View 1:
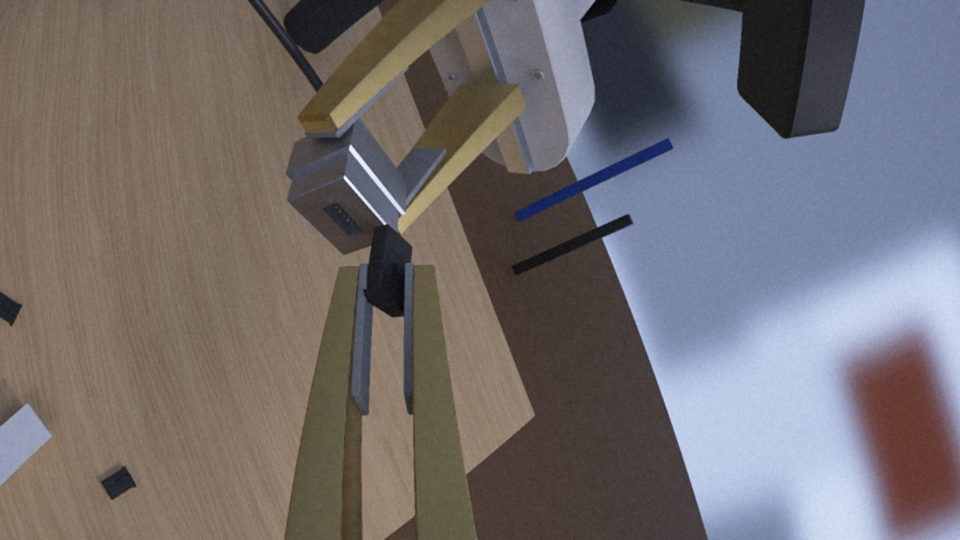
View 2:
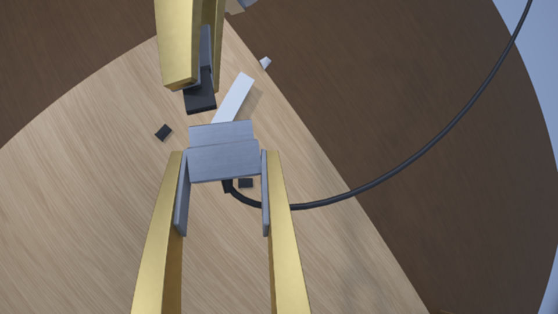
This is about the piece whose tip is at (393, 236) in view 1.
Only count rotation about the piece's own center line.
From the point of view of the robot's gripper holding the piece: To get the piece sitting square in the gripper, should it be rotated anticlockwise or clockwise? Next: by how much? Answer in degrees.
27° clockwise
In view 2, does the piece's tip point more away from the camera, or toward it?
toward
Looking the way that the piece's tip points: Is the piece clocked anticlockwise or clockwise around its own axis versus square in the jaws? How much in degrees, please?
27° anticlockwise
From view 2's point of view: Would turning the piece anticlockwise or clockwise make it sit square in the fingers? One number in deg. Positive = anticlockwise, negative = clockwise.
27
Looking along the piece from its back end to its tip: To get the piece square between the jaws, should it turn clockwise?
yes
